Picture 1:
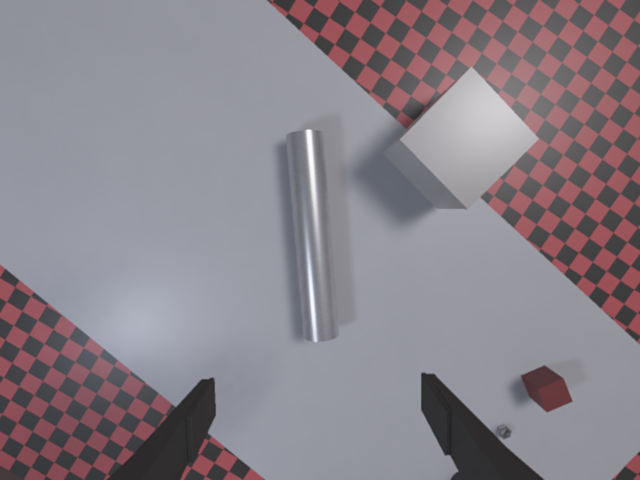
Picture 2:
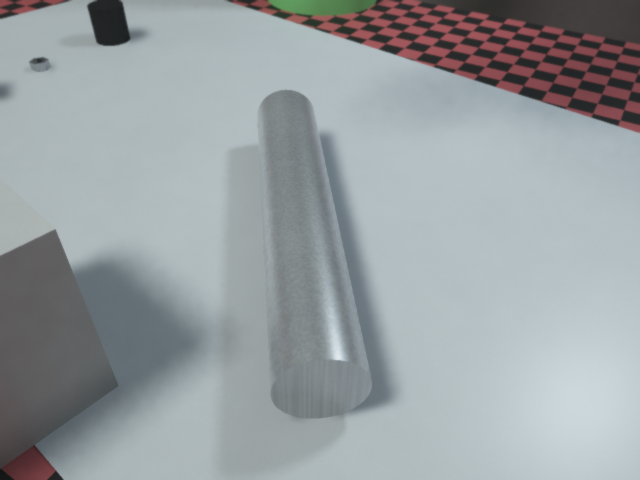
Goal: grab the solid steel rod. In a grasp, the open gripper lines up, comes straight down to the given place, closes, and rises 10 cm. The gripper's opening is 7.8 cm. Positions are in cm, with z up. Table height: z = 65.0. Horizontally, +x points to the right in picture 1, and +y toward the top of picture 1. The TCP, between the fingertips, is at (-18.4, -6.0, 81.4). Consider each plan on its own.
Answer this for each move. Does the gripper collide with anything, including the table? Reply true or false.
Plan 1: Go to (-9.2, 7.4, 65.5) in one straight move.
true
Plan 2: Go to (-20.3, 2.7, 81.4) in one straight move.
false
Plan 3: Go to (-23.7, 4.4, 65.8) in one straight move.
true
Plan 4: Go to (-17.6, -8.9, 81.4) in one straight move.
false
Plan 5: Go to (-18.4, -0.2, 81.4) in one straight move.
false
